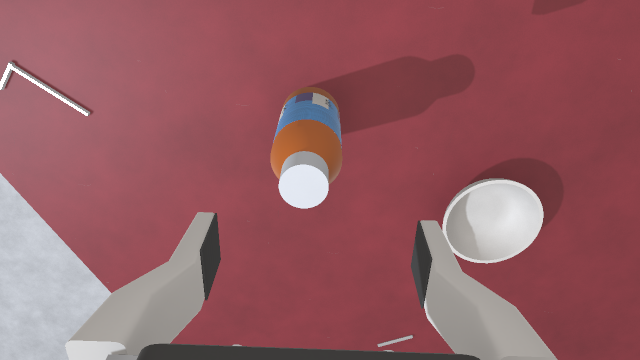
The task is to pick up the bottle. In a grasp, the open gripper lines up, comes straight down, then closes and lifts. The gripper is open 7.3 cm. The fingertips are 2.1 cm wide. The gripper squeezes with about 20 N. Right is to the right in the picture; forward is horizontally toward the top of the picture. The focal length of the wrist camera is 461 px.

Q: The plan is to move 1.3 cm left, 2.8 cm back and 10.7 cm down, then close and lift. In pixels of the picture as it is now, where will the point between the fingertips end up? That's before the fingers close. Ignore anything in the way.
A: (299, 175)

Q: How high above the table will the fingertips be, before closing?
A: 9.4 cm

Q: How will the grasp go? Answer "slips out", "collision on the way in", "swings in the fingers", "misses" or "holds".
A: holds

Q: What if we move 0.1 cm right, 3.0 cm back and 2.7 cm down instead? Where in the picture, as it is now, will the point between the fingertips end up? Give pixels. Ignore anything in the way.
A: (320, 260)

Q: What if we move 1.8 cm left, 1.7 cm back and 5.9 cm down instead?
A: (282, 198)

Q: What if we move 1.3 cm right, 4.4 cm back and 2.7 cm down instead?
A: (345, 284)

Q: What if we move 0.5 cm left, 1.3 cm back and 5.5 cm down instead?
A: (309, 196)
